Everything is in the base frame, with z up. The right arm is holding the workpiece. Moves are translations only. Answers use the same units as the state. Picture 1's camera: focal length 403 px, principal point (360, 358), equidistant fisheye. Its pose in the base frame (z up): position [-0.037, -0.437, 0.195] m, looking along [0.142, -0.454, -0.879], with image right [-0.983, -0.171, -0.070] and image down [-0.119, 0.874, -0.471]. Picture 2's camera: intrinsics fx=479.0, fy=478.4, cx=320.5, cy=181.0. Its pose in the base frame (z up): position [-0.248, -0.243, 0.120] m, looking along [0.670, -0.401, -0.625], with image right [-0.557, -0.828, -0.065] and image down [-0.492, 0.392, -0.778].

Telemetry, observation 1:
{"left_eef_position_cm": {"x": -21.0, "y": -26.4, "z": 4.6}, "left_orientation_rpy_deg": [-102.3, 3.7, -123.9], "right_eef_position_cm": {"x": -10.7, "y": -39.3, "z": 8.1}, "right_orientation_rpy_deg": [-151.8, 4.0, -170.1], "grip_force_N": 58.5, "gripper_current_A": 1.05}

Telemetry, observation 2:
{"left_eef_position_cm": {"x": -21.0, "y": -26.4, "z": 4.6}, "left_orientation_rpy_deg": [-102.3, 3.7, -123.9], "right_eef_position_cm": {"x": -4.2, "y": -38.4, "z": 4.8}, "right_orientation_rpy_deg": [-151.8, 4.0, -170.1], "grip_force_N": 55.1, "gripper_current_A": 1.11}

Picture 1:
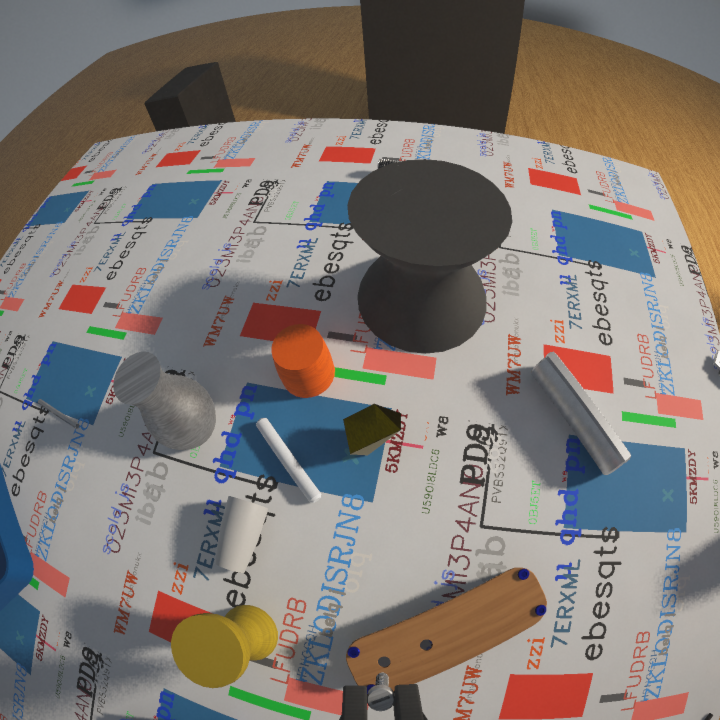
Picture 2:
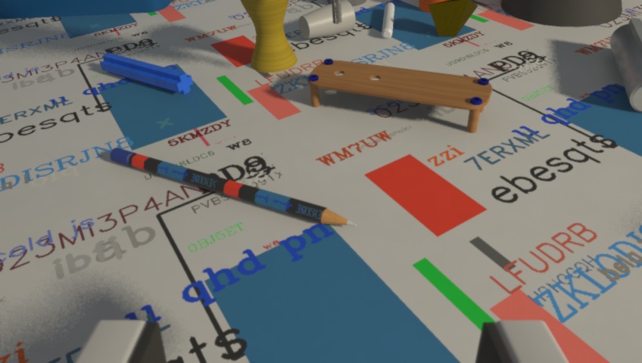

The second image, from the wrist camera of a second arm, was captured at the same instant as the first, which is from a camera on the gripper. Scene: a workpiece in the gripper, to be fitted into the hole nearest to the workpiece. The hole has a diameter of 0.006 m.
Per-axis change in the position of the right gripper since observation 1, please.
{"x": 6.5, "y": 0.9, "z": -3.3}
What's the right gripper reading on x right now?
-4.2 cm
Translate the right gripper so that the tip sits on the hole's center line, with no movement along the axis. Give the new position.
{"x": -4.2, "y": -38.3, "z": 4.8}
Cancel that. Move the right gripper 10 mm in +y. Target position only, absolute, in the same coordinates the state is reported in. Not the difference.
{"x": -4.2, "y": -37.4, "z": 4.8}
